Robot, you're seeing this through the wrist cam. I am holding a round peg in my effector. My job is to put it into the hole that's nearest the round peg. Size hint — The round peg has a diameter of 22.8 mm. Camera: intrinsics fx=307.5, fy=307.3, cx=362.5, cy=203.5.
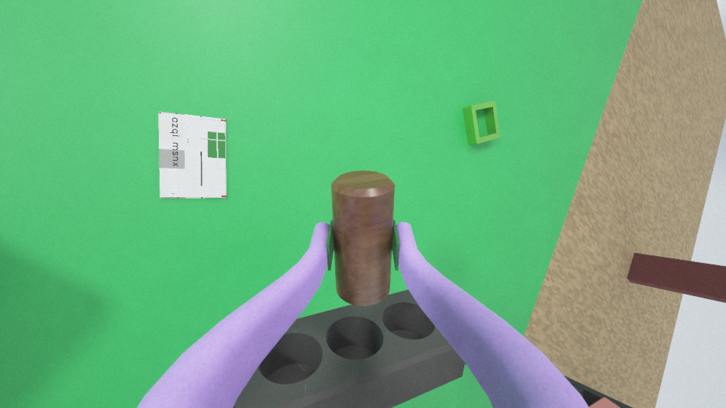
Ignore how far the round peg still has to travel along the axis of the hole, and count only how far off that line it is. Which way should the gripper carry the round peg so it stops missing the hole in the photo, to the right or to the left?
It should carry it to the left.
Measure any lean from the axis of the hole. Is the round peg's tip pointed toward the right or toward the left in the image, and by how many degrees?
Toward the right, 3°
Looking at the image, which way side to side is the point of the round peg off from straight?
Right
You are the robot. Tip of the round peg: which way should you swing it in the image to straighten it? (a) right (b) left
b
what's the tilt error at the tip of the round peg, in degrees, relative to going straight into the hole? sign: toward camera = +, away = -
-5°
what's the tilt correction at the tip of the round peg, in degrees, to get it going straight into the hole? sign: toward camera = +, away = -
+5°
